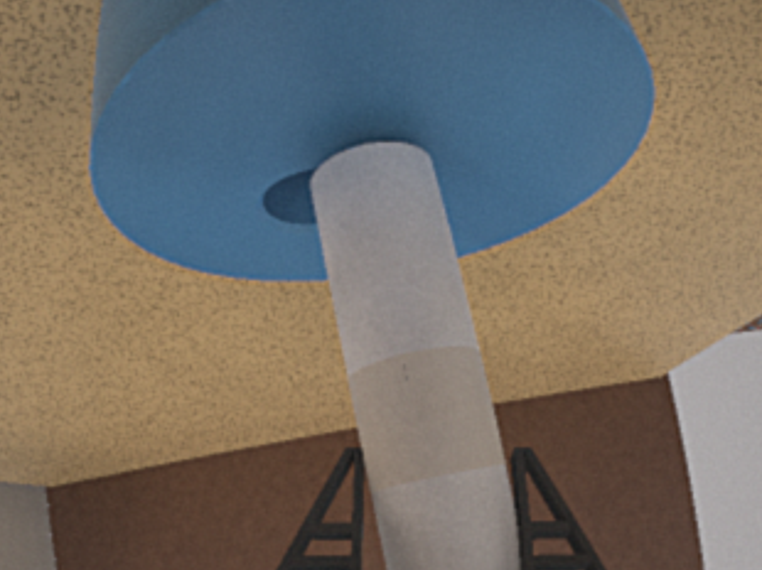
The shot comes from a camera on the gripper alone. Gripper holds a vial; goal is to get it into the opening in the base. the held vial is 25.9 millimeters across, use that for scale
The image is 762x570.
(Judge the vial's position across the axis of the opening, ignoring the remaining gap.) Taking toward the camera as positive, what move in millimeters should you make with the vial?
-18.9 mm
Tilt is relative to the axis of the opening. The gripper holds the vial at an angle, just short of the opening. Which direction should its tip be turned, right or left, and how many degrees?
Right, 2 degrees
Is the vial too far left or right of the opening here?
right
